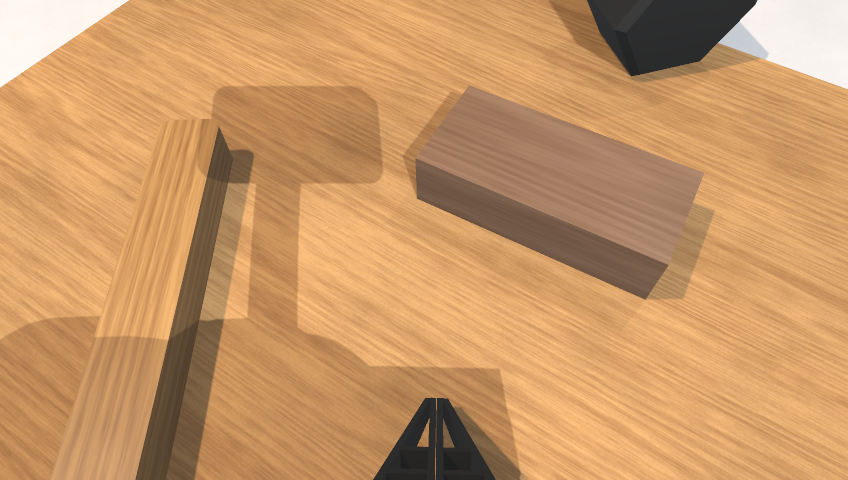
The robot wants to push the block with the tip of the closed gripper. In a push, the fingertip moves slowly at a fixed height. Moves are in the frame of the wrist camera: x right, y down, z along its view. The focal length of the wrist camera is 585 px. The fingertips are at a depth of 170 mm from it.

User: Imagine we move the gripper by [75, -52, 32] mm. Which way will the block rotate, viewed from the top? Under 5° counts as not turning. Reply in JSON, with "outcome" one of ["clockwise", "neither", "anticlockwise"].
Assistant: {"outcome": "anticlockwise"}
